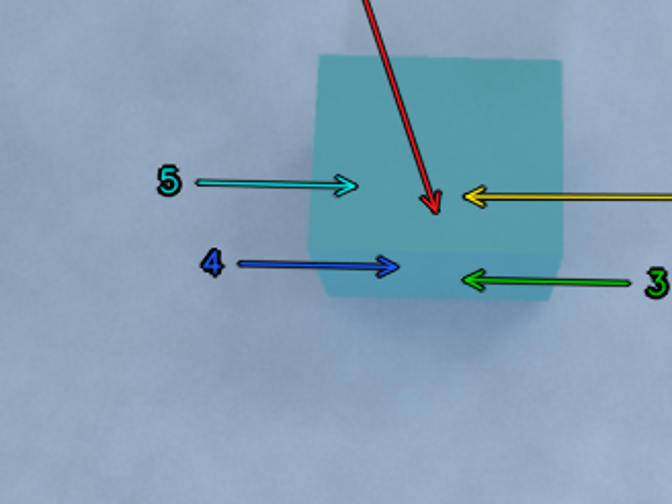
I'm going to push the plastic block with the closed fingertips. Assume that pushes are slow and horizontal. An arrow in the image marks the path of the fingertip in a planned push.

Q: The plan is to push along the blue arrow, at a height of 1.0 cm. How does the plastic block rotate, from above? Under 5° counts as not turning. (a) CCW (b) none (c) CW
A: a
